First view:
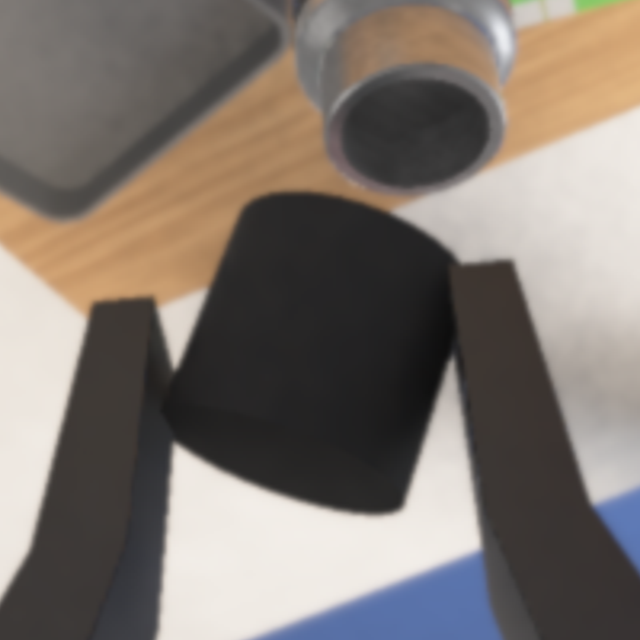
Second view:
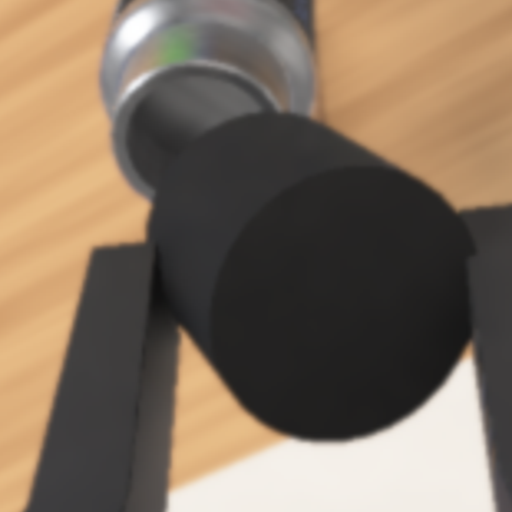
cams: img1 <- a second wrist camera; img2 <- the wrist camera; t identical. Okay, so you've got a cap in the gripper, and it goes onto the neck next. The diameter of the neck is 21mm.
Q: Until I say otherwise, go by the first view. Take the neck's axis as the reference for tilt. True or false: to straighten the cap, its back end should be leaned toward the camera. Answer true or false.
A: true

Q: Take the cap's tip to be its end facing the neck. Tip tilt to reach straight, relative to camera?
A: 14° away from the camera.

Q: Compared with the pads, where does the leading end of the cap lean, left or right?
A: Right
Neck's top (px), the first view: (415, 135)
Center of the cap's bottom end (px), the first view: (353, 255)
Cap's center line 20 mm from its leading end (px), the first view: (291, 428)
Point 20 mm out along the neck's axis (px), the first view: (431, 267)
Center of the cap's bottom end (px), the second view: (264, 232)
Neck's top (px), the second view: (199, 143)
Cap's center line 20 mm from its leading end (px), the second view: (334, 294)
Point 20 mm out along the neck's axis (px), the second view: (186, 241)
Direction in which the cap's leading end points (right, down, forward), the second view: [-0.32, -0.26, 0.91]
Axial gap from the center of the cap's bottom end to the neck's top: 18.3 mm
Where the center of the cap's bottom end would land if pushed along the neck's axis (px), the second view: (268, 143)
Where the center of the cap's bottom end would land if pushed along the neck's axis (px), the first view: (345, 136)
